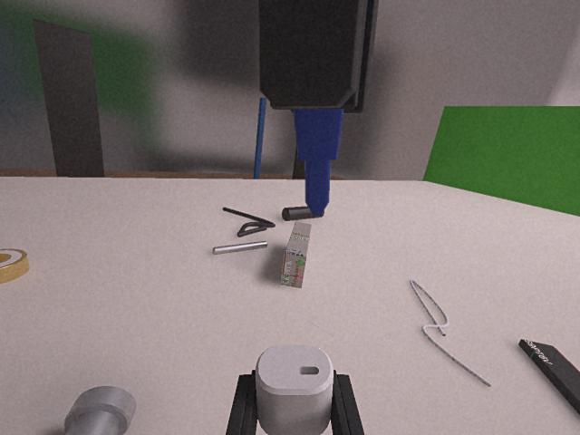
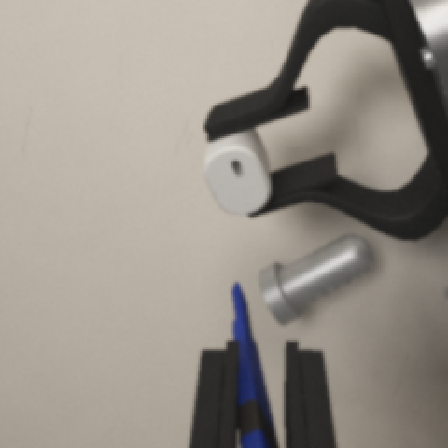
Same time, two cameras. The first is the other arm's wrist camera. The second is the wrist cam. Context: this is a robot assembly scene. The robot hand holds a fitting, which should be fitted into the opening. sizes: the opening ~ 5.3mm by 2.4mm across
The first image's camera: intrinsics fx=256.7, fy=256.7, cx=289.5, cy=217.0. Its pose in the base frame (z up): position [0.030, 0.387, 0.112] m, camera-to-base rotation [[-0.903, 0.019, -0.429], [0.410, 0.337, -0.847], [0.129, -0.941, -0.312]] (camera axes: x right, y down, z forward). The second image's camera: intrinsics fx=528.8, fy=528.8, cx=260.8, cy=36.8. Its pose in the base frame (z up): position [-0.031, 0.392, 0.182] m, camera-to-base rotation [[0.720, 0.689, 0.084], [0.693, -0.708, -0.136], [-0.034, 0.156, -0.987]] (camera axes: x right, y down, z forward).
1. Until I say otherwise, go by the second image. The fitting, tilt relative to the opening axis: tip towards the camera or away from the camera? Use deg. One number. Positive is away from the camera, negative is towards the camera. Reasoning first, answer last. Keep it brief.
If it were straight, the fitting would be seen about 41° from end-on
It's seen about 41° from end-on
Its tail end leans 41 - 41 = 0°
So: 0
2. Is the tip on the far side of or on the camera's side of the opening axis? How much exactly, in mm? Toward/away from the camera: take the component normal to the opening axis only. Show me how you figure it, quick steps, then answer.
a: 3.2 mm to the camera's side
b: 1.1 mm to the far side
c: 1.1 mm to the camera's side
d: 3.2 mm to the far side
The second image: tip at (237, 285), opening at (237, 168)
The first image: tip at (317, 214), opening at (308, 370)
Let g be the gap along the axis, d the offset away from the second image's camera, and s the offset to the right in the second image
s ≈ 1.1 mm
In the second image it looks 20.0 mm out along the axis: 0.5 g + 0.87 d - 0.01 s = 20.0
In the first image it looks 0.7 mm across the axis (right is positive): -0.94 d - 0.33 s = 0.7
Solving: g = 42.0 mm, d = -1.1 mm
So: c
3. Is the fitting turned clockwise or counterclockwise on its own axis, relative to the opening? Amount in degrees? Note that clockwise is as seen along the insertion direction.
2 degrees clockwise
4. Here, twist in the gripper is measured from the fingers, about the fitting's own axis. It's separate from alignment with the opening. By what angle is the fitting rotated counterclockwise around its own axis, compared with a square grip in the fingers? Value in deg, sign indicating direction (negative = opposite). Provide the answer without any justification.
21
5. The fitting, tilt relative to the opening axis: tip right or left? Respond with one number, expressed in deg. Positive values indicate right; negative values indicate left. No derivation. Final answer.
-7
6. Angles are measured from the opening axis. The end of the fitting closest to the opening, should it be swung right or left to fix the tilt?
It should be swung right.
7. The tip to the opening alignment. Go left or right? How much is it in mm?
1.1 mm left
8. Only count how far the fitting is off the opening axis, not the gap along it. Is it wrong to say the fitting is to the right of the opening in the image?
No
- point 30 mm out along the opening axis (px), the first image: (311, 265)
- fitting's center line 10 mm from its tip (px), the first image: (317, 164)
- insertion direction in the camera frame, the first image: [0.00, 0.95, 0.32]
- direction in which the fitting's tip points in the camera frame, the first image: [0.04, 0.90, 0.43]
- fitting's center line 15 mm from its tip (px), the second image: (248, 356)
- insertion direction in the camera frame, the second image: [-0.02, -0.27, 0.96]
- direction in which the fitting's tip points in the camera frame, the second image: [-0.15, -0.26, 0.96]
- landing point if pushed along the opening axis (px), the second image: (242, 165)
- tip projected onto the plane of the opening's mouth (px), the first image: (311, 375)
